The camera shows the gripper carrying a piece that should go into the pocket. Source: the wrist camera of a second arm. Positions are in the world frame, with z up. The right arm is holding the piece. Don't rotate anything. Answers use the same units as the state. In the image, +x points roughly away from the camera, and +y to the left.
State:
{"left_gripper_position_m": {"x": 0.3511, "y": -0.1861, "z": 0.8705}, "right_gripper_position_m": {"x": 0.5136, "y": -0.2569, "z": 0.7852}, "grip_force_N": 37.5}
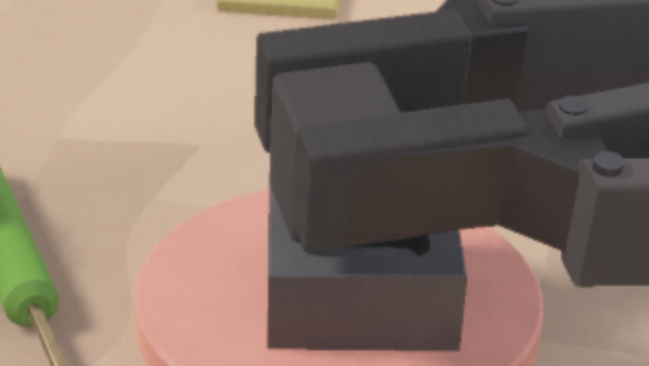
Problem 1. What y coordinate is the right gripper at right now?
-0.2569
